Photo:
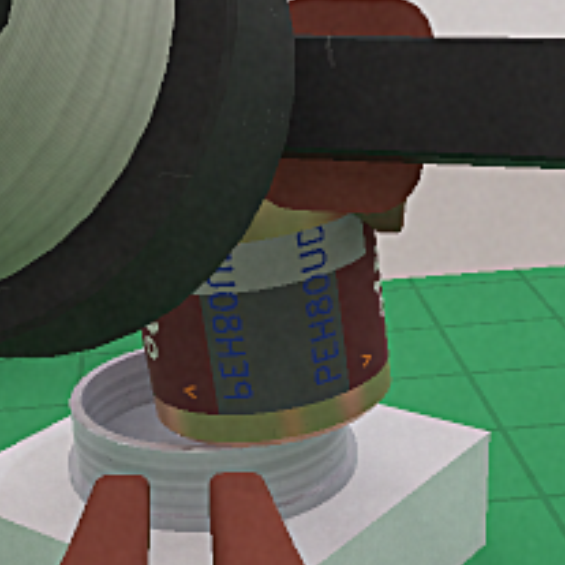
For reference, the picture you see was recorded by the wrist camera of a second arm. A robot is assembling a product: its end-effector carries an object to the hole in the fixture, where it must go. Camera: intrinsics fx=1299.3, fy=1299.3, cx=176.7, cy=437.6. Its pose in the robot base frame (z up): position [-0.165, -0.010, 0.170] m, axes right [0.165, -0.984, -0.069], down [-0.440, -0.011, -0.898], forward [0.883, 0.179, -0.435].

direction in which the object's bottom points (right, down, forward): [0.16, 0.91, 0.39]
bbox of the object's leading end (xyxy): [167, 360, 382, 447]
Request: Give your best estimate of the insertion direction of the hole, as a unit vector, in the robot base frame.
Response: [0.00, 0.00, -1.00]
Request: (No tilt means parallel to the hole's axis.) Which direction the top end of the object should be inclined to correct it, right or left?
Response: It should be inclined to the right.
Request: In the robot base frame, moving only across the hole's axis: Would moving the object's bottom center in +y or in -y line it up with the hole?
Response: +y
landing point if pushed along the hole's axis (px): (274, 411)
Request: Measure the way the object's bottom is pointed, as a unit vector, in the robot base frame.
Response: [-0.03, -0.10, -0.99]
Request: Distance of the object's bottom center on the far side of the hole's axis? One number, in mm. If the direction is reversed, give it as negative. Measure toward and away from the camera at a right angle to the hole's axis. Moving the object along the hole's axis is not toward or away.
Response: -14.6
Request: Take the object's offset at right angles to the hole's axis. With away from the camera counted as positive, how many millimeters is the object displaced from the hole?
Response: -14.6 mm
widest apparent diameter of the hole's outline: 255 px
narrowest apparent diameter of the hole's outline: 103 px
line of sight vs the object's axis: 68°
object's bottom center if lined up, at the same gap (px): (207, 377)
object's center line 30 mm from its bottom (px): (254, 269)
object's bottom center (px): (273, 400)
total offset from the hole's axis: 20.6 mm
